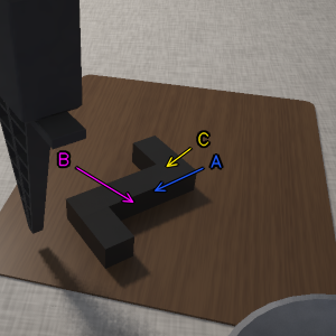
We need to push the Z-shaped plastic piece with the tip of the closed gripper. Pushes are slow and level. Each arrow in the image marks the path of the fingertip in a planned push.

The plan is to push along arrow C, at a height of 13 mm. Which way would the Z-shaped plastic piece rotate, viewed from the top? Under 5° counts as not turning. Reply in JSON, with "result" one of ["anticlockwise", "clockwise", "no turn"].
{"result": "no turn"}
